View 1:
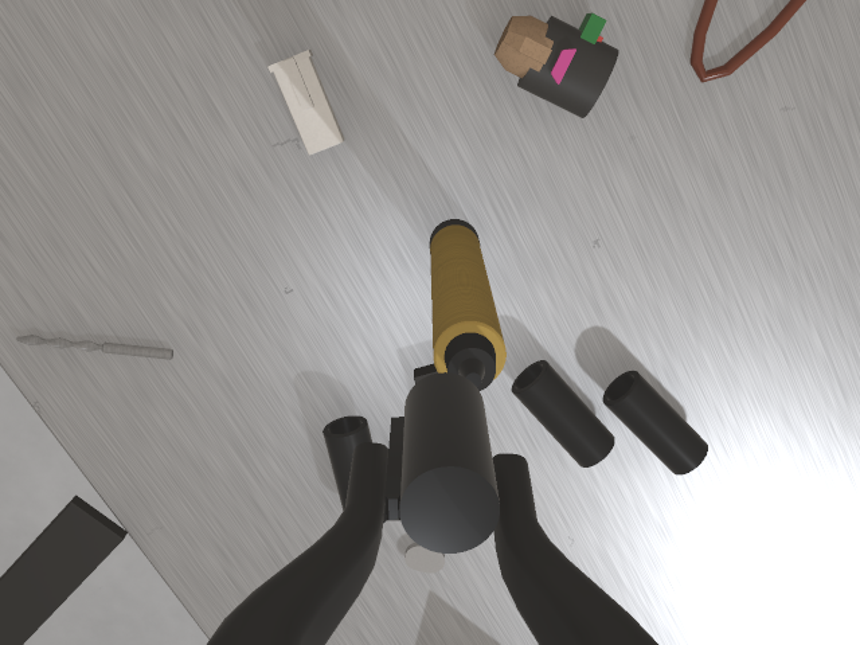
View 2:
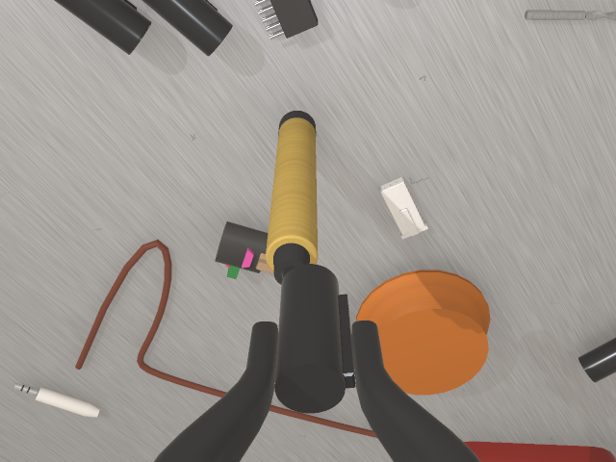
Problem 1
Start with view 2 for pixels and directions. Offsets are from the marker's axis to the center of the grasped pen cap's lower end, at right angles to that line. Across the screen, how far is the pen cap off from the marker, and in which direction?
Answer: 5.5 mm to the right
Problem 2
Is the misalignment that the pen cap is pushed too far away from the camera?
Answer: No
